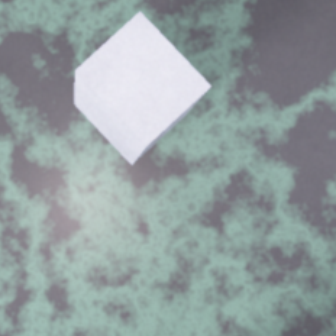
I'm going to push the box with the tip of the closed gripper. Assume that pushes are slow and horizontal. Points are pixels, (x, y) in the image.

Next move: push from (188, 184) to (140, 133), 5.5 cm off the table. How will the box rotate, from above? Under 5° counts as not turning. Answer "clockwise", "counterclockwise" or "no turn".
clockwise
